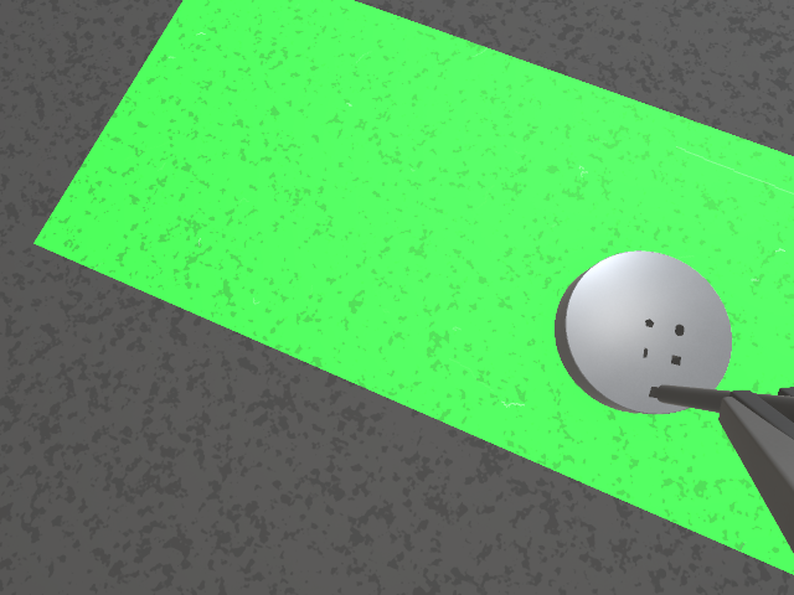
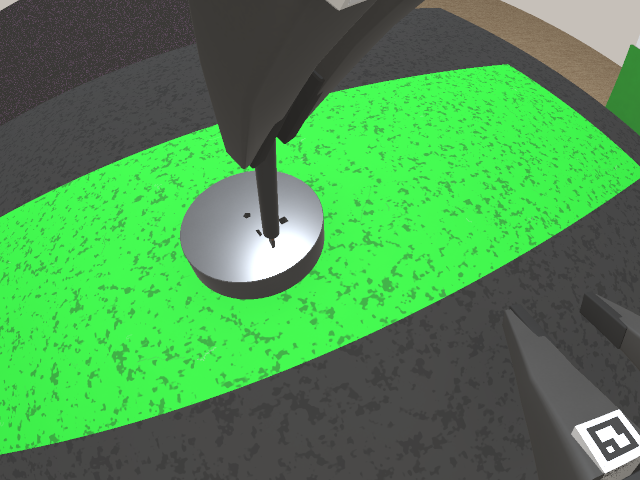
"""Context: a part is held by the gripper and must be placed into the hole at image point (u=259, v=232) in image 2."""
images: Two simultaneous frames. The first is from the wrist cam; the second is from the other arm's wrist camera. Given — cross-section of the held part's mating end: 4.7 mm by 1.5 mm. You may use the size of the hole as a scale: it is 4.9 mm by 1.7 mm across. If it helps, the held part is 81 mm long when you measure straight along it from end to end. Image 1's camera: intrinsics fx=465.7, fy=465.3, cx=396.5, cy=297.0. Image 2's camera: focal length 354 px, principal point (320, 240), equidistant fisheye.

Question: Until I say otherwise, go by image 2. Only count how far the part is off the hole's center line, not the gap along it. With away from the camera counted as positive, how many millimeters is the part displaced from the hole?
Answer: -17.7 mm
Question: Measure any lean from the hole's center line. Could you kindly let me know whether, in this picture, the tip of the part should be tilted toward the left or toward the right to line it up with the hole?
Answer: The tip should be tilted toward the right.
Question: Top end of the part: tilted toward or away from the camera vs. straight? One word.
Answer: toward
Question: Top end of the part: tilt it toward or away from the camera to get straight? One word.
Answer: away
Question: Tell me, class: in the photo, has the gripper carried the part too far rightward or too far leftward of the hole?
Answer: It has carried it too far rightward.
